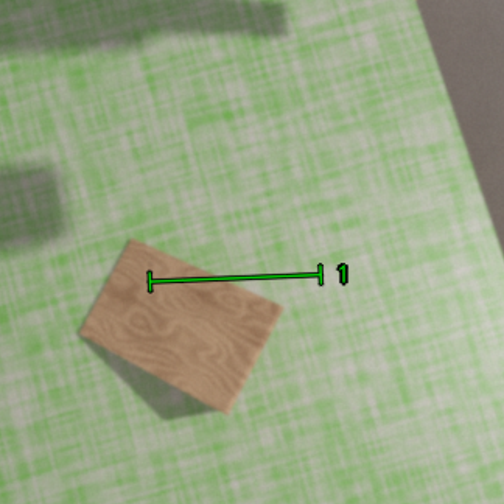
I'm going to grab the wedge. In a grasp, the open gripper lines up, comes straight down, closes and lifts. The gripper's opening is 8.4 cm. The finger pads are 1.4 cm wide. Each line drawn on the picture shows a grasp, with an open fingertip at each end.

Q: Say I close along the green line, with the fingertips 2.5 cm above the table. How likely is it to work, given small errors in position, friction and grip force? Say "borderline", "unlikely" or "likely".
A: unlikely
